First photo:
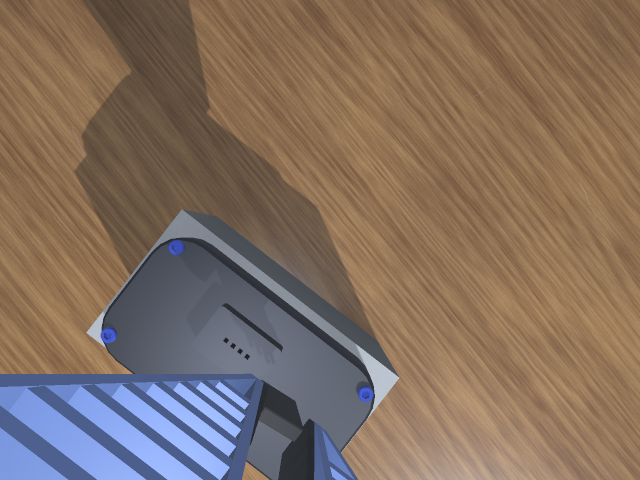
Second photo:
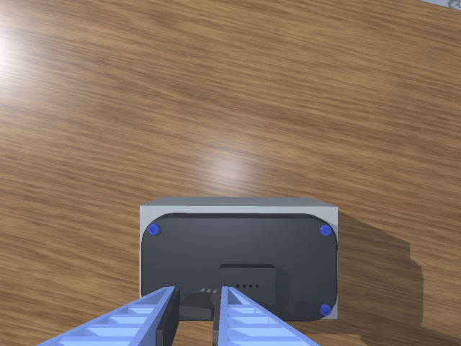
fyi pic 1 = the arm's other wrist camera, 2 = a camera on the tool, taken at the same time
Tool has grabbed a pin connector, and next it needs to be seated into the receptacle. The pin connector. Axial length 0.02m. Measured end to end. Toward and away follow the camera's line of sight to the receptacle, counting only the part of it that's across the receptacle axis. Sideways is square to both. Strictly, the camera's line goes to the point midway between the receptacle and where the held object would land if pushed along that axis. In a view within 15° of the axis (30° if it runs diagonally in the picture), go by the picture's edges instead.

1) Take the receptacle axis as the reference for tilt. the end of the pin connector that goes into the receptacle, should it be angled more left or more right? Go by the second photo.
left
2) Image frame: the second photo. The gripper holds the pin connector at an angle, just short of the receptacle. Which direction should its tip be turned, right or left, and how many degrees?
Left, 14.4 degrees
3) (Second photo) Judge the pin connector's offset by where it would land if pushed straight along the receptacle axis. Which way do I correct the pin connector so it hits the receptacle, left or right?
right
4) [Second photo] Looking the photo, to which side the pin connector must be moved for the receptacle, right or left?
Right
